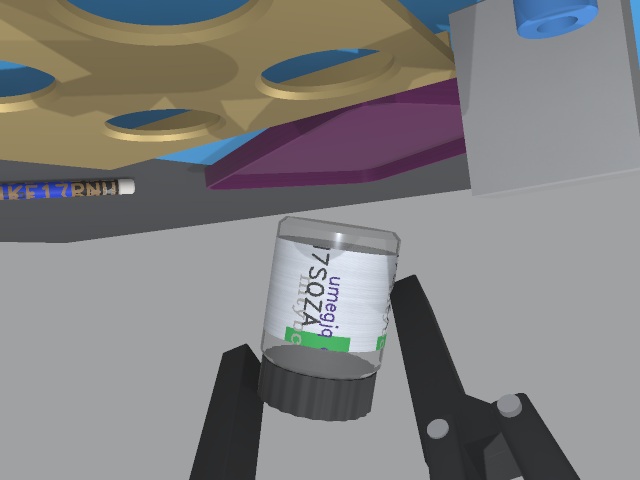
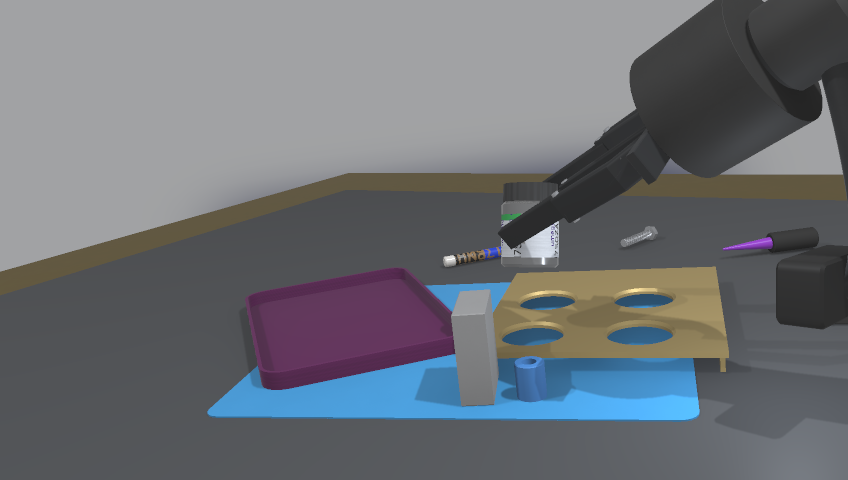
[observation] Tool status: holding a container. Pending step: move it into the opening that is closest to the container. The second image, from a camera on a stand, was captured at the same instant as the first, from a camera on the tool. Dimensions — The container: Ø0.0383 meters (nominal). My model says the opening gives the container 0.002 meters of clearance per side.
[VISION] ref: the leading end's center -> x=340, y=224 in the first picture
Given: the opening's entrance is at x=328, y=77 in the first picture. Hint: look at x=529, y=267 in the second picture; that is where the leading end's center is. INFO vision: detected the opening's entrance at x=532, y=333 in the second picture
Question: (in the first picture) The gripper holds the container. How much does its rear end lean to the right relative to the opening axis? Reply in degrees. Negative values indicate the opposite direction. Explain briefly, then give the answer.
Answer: Leading end at x=340, y=224
50 mm back along its center line: x=316, y=381
If it were straight, that would be at x=360, y=385
The difference has a component of 43.3 px to the left
At about 3.21 px/mm, that's 43.3 / 3.21 = 13.5 mm
Its rear end leans asin(13.5 / 50) = 16° that way, so its leading end points to the right
Answer: -16
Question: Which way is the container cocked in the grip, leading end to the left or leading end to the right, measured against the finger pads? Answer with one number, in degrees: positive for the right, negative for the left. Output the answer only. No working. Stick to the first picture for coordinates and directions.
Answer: 32
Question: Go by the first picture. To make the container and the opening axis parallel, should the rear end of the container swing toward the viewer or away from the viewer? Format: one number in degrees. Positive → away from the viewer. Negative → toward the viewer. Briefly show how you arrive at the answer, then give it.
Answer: If it were straight, the container would be seen about 87° from end-on
It's seen about 92° from end-on
Its rear end leans 92 - 87 = 5° away from the viewer, so its leading end points toward the viewer
Answer: -5
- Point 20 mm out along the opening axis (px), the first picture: x=335, y=140
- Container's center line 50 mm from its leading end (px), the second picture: x=530, y=192
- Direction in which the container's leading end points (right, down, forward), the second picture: [-0.01, 1.00, -0.02]
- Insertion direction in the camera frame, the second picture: [0.12, 0.97, 0.23]
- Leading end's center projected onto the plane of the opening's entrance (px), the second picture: x=535, y=332
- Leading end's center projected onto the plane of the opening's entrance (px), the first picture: x=322, y=76
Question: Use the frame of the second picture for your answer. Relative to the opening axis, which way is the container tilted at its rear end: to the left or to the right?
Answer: Right
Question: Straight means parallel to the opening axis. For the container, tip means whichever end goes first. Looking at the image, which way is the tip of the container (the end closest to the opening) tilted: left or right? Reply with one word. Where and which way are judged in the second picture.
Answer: left
